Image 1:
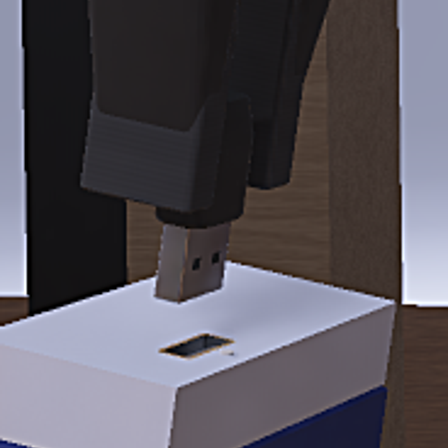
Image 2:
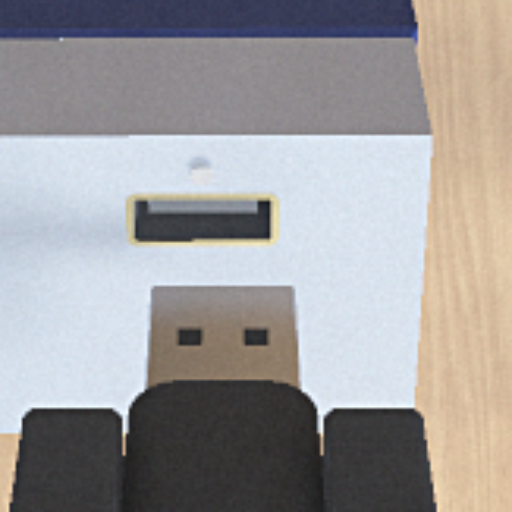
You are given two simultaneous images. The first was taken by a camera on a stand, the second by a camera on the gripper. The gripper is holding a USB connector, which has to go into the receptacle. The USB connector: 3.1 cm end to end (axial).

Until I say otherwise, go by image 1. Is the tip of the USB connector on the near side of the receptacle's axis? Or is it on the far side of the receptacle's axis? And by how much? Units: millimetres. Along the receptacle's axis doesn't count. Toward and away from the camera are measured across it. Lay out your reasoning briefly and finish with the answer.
Image 1: tip at [188, 293], receptacle at [197, 346]
Image 2: tip at [223, 304], receptacle at [202, 219]
Let g be the gap along the axis, d the offset away from image 1's camera, and s the offset to the right in image 1
s ≈ -2.4 mm
In image 1 it looks 7.8 mm out along the axis: 0.96 g + 0.29 d = 7.8
In image 2 it looks 1.8 mm across the axis (right is positive): -0.85 d - 0.53 s = 1.8
Solving: g = 8.3 mm, d = -0.6 mm
So: near side, 0.6 mm

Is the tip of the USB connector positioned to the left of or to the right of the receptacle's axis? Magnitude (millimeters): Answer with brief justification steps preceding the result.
Tip at [188, 293], receptacle at [197, 346]
Gap along the axis ≈ 8.3 mm
Pushed straight in, it lands at [180, 346]
Its miss has a component of 16.1 px left
Scale that way ≈ 6.78 px/mm
Offset = 16.1 / 6.78 = 2.4 mm
So: left, 2.4 mm

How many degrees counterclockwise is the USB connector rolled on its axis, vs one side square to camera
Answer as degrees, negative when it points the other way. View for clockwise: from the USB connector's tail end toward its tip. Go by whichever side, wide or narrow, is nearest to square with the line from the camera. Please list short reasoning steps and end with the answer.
Across its tip, its midline runs from [175, 290] to [200, 297]
Square to the camera, that would run from [172, 292] to [203, 295]
So it's rolled about 31° clockwise
So: -31

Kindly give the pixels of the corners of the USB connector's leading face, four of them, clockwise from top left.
[152, 298], [197, 283], [222, 289], [178, 304]

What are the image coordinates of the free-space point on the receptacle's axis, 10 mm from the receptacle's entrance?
[205, 283]

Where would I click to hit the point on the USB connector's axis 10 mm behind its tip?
[197, 230]

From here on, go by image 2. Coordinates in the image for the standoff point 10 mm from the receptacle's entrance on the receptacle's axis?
[201, 304]

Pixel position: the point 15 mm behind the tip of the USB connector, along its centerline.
[223, 454]

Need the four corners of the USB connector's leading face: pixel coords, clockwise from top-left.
[150, 284], [295, 284], [294, 324], [151, 324]

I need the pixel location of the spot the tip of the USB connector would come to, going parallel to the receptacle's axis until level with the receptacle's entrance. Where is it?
[223, 234]

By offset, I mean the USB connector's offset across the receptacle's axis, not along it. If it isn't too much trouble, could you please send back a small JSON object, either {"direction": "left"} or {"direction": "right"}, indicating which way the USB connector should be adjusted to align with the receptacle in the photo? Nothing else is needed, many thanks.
{"direction": "left"}

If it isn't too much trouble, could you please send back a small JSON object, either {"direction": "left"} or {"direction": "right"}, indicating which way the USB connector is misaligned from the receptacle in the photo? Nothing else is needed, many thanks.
{"direction": "right"}
